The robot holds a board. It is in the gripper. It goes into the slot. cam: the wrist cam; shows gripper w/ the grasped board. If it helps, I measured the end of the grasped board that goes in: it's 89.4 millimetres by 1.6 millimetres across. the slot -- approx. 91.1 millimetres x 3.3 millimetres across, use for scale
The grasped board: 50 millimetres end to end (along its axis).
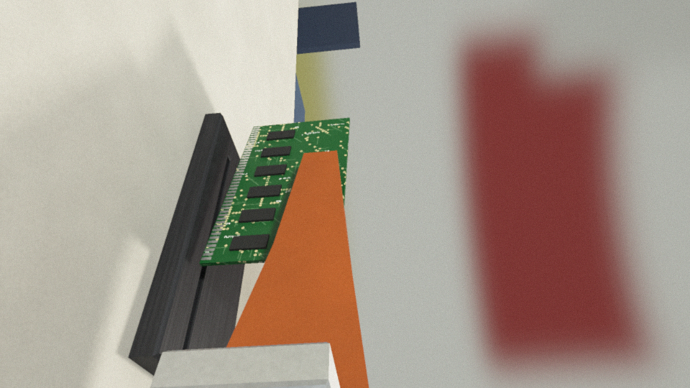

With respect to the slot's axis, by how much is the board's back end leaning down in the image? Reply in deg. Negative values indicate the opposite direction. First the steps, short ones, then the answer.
Leading end at [231, 183]
30 mm back along its center line: [299, 178]
If it were straight, that would be at [300, 177]
The difference has a component of 0.6 px down in the image
At about 2.36 px/mm, that's 0.6 / 2.36 = 0.3 mm
Its back end leans asin(0.3 / 30) = 1° that way, so its leading end points up in the image
Final answer: 1

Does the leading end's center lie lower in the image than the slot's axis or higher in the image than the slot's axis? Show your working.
Leading end at [231, 183], slot at [211, 238]
Gap along the axis ≈ 4.9 mm
Pushed straight in, it lands at [220, 184]
Its miss has a component of 53.0 px up in the image
Scale that way ≈ 2.42 px/mm
Offset = 53.0 / 2.42 = 21.9 mm
Final answer: higher

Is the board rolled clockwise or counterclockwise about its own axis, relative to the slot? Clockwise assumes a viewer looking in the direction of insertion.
clockwise

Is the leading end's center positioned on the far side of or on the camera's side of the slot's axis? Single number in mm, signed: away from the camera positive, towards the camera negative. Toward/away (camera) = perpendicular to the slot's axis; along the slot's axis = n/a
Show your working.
Leading end at [231, 183], slot at [211, 238]
Gap along the axis ≈ 4.9 mm
Pushed straight in, it lands at [220, 184]
Its miss has a component of 13.5 px away from the camera
Scale that way ≈ 0.9 px/mm
Offset = 13.5 / 0.9 = 15.0 mm
Final answer: 15.0

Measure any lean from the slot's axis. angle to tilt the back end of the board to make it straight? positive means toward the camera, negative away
-4°

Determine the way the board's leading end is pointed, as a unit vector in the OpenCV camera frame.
[-0.99, 0.07, 0.12]
